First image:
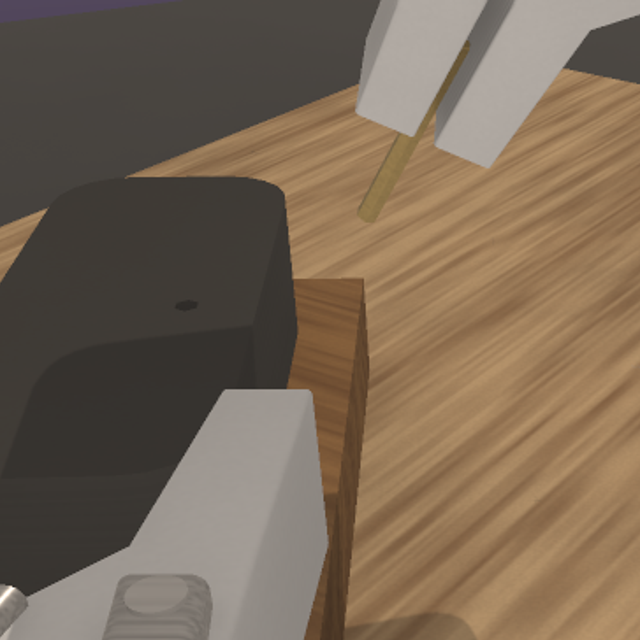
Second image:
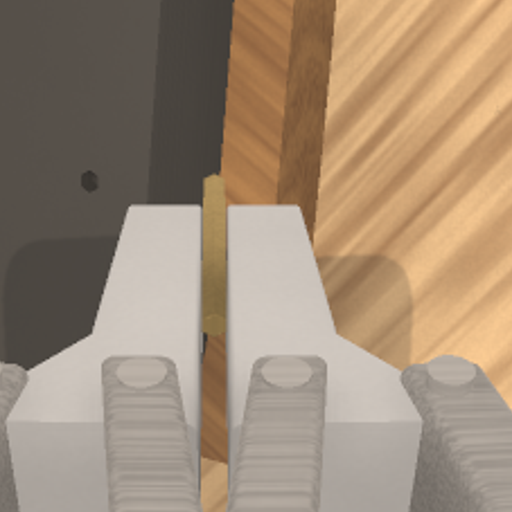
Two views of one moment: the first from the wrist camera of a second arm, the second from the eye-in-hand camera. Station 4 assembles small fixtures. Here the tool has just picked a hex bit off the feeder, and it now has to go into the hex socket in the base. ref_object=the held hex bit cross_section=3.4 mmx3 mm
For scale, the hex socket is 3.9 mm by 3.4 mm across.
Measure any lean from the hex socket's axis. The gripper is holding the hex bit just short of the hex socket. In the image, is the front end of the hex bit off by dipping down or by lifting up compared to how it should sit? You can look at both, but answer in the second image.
up

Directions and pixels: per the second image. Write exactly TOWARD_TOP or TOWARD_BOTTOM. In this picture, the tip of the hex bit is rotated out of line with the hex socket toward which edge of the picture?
TOWARD_TOP

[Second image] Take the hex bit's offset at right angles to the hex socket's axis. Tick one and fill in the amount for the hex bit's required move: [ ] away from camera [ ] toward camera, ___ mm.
Away from camera, 28.3 mm

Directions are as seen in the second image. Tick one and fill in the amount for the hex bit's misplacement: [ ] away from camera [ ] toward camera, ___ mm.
Toward camera, 28.3 mm

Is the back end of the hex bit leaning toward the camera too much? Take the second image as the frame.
Yes
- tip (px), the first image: (365, 216)
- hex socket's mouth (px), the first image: (186, 305)
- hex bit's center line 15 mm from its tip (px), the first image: (403, 147)
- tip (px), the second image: (214, 183)
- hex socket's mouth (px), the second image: (89, 181)
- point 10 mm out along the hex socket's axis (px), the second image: (56, 191)
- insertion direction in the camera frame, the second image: [0.43, -0.19, 0.88]
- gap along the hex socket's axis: 12.1 mm
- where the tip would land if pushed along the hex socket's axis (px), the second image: (248, 171)
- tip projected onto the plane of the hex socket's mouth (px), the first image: (370, 285)
